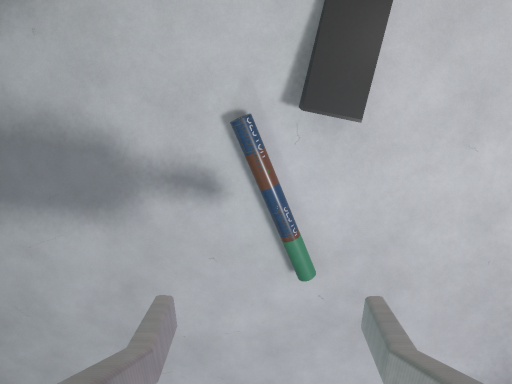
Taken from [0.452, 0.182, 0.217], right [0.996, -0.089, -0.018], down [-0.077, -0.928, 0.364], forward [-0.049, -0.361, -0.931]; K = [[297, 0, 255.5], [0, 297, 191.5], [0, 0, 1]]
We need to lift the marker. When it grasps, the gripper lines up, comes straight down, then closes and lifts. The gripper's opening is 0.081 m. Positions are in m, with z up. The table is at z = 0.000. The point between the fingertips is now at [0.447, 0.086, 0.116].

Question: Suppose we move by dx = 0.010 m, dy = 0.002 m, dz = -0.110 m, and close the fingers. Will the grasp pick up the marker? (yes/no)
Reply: yes

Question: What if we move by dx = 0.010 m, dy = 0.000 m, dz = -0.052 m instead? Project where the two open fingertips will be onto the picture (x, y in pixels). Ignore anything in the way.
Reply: [216, 246] and [352, 246]

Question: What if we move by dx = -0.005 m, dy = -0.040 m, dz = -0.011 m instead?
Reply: [186, 356] and [343, 358]
